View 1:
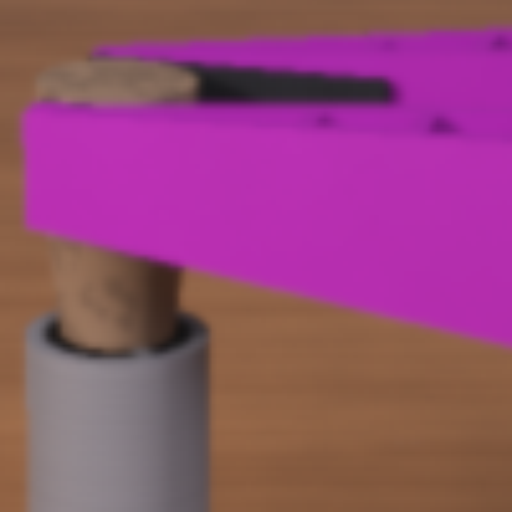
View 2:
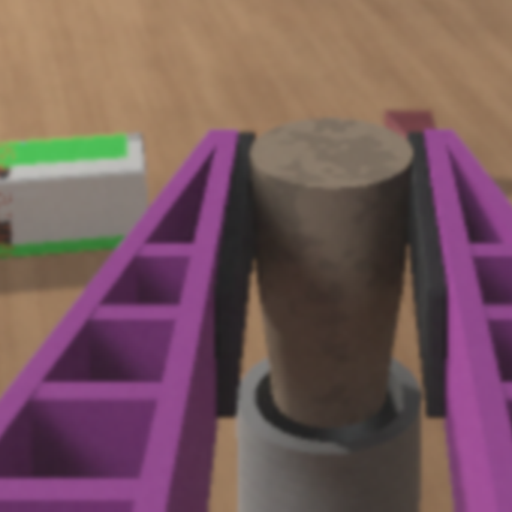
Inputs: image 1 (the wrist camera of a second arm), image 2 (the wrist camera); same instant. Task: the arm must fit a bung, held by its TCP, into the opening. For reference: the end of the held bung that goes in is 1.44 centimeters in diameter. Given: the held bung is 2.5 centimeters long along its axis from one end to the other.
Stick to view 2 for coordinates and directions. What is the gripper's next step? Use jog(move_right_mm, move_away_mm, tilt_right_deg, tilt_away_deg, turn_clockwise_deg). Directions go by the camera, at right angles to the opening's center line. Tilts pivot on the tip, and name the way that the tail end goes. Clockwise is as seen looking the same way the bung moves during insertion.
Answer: jog(0.0, 0.0, 0, 0, 0)
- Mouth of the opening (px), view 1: (118, 332)
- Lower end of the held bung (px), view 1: (118, 330)
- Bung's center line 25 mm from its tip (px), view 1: (116, 81)
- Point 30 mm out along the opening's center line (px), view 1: (115, 32)
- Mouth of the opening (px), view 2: (329, 394)
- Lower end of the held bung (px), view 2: (329, 392)
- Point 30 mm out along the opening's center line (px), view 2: (329, 103)
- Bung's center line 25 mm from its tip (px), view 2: (331, 152)
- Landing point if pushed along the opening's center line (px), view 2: (329, 394)
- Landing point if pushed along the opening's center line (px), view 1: (118, 332)
